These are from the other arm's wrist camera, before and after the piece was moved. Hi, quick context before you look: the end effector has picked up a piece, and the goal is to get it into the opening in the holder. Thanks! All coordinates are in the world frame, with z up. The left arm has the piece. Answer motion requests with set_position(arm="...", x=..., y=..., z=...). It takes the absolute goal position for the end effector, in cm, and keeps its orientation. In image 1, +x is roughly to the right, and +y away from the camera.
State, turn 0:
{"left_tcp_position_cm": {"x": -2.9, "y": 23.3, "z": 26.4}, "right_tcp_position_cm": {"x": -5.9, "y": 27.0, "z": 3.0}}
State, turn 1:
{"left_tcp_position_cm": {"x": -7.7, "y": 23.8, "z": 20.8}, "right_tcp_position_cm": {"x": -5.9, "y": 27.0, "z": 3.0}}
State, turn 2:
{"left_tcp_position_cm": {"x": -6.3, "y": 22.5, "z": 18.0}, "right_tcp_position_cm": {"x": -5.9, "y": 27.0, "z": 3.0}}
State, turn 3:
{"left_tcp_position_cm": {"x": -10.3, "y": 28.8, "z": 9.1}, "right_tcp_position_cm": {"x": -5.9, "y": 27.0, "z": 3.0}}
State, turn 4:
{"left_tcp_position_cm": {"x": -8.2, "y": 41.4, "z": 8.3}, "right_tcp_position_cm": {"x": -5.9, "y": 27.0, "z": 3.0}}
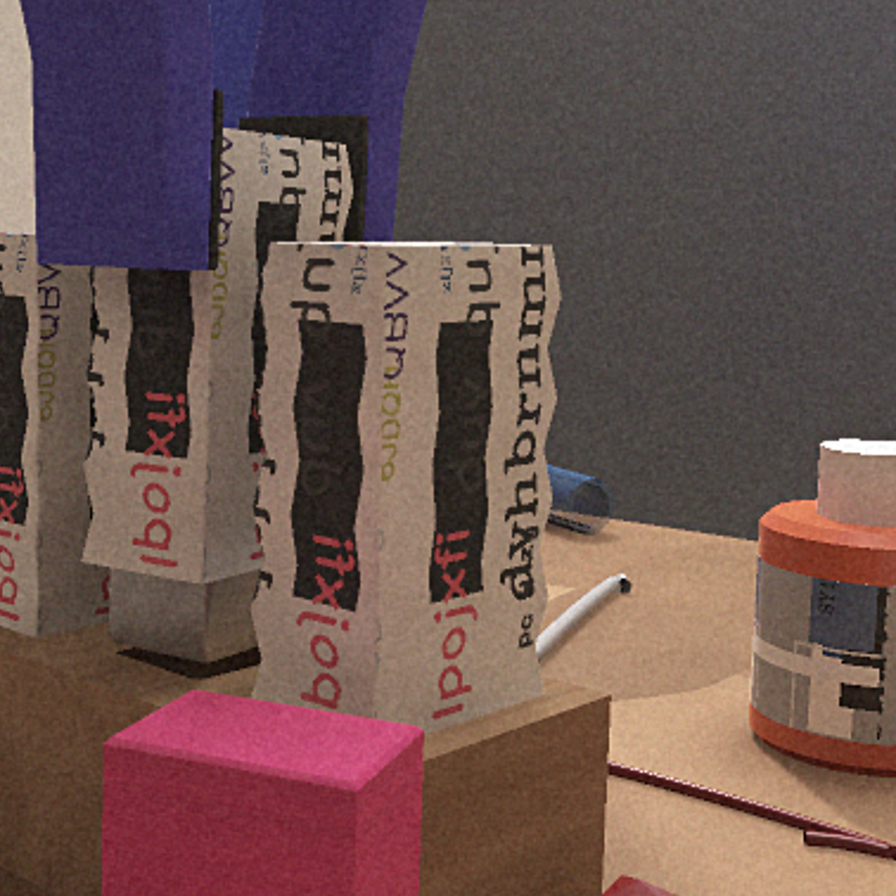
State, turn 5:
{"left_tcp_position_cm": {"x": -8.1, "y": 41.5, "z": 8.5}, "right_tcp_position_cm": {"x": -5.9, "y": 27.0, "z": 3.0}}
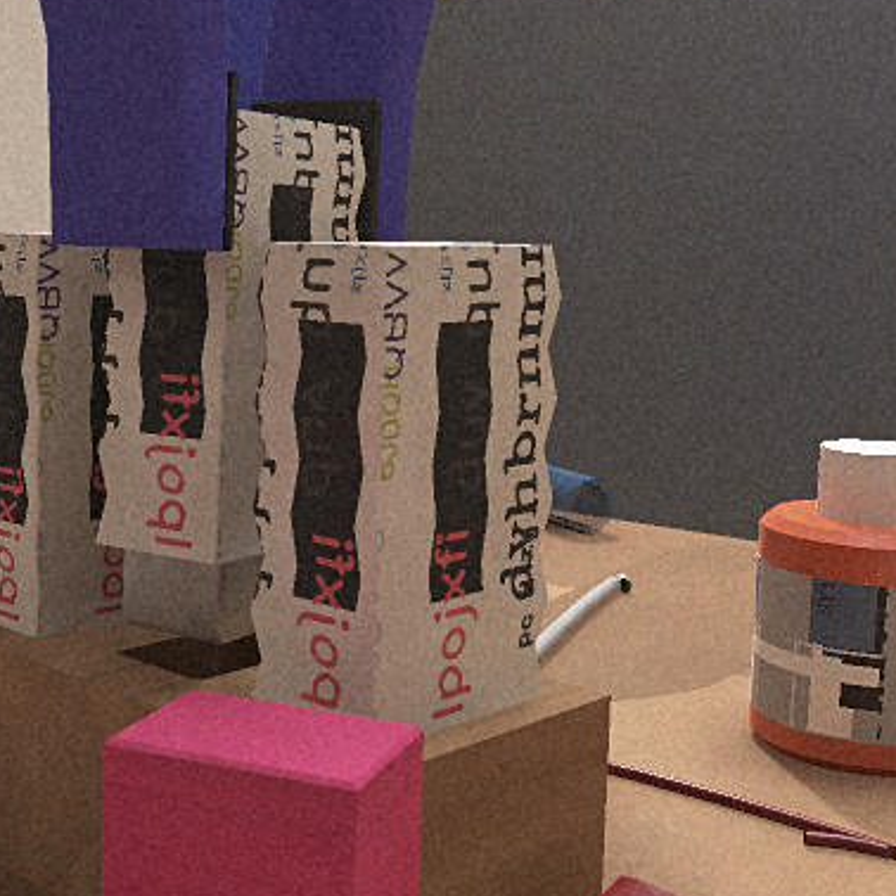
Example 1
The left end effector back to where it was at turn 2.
set_position(arm="left", x=-6.3, y=22.5, z=18.0)
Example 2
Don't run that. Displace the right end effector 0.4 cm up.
set_position(arm="right", x=-5.9, y=27.0, z=3.4)
